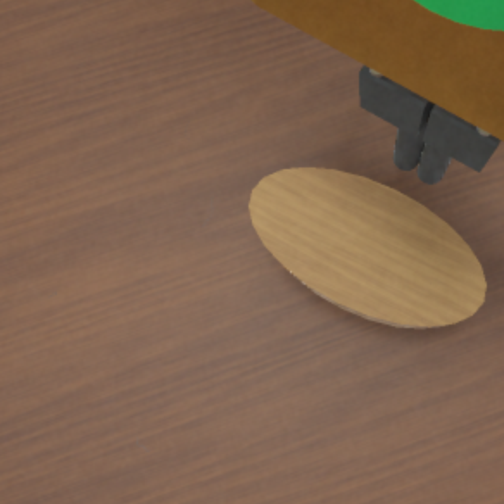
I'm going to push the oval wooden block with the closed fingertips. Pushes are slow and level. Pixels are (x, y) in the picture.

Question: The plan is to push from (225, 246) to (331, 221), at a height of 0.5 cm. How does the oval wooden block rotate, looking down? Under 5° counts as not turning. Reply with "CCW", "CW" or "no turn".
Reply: CW
